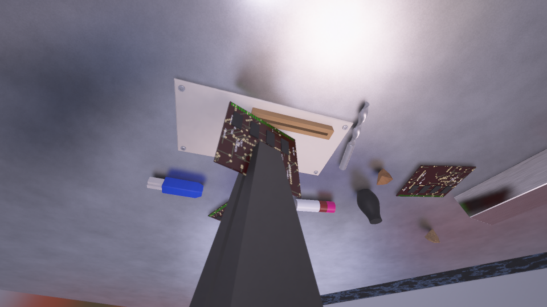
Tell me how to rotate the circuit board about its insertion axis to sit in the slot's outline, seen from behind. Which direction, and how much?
Counterclockwise, 21 degrees
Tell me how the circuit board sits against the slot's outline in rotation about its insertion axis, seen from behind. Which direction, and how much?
Clockwise, 21 degrees
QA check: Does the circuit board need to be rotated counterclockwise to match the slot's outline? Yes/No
Yes
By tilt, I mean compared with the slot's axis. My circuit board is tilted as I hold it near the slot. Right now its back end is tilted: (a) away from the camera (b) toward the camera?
a
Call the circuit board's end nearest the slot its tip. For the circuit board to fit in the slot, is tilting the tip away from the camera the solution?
Yes
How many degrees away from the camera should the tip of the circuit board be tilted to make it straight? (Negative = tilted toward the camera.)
4°
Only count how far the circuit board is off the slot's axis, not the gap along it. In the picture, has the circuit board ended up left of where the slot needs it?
Yes
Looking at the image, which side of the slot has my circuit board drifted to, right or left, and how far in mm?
Left, 22.4 mm
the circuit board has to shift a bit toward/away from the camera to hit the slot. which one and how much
away, 9.1 mm
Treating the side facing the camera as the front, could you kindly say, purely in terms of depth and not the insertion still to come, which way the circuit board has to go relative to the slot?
Toward the back
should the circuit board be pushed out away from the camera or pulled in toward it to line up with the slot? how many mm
pushed out away from the camera, 9.1 mm
